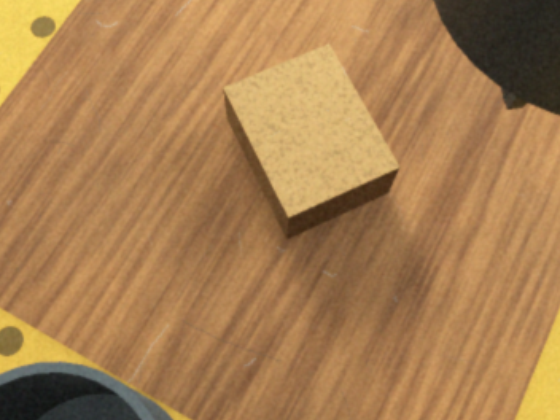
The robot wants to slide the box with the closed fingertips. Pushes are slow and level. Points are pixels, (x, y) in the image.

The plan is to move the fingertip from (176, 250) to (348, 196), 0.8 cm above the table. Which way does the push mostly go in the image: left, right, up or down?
right

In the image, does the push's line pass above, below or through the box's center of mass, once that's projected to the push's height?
Below it

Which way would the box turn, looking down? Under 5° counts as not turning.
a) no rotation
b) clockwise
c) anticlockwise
c
